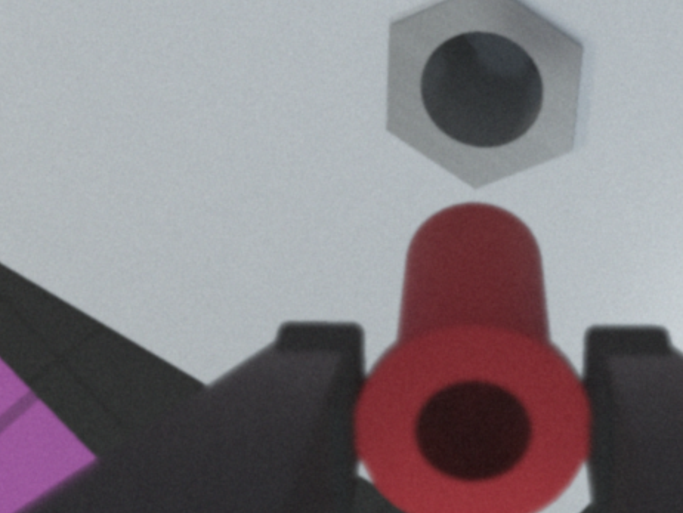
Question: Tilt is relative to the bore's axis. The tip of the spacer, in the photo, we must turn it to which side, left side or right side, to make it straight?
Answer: right

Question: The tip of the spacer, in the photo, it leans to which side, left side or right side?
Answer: left

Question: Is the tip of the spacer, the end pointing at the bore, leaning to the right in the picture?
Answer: No

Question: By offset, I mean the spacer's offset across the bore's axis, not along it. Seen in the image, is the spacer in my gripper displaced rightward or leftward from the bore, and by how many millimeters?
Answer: Rightward, 4.6 mm

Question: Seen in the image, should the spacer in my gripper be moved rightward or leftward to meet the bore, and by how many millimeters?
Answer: Leftward, 4.6 mm

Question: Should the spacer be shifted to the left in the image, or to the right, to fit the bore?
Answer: It should be shifted to the left.

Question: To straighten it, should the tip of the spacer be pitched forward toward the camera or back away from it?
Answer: The tip should be pitched forward toward the camera.

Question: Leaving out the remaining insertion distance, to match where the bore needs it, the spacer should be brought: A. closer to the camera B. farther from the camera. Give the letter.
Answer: A
